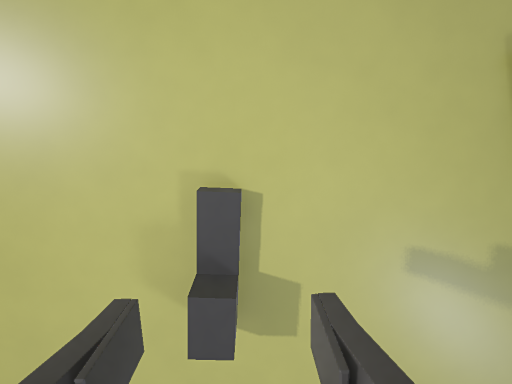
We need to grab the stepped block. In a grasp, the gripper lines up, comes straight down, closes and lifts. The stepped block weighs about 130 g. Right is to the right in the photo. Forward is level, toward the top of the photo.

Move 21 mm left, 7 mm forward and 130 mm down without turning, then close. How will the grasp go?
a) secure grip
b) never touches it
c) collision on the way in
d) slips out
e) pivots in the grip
b

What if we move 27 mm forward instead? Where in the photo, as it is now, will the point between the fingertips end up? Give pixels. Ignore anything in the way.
(224, 246)

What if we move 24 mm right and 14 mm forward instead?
(299, 284)

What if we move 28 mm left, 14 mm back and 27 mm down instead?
(167, 310)

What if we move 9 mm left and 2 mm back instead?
(201, 328)

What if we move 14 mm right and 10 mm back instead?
(267, 348)

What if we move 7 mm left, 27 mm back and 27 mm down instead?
(216, 338)

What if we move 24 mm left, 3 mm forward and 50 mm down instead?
(186, 252)
